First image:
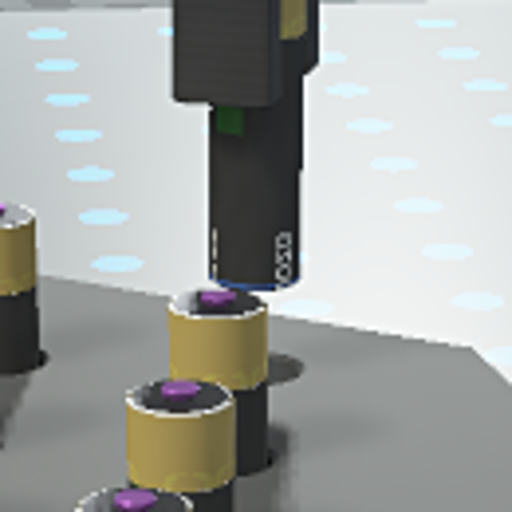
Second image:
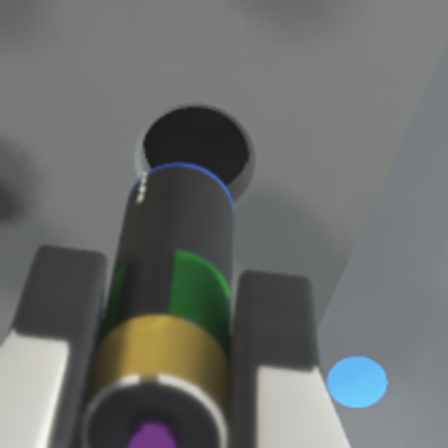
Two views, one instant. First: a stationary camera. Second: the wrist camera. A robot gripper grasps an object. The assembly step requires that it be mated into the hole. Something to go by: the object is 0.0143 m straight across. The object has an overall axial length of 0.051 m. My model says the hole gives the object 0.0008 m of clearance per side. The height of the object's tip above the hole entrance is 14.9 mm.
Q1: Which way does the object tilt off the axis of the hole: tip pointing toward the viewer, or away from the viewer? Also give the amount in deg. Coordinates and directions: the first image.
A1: Toward, 1°

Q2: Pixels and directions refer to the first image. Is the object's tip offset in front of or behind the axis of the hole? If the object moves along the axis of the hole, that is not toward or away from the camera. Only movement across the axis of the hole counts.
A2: In front
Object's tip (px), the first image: (255, 280)
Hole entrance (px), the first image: (250, 368)
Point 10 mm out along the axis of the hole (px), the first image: (250, 307)
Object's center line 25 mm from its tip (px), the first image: (256, 121)
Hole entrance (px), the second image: (194, 159)
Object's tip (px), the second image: (179, 210)
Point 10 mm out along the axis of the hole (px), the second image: (190, 188)
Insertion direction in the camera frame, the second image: [0.10, -0.34, 0.94]
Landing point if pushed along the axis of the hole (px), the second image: (186, 165)
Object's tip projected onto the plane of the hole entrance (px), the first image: (255, 371)
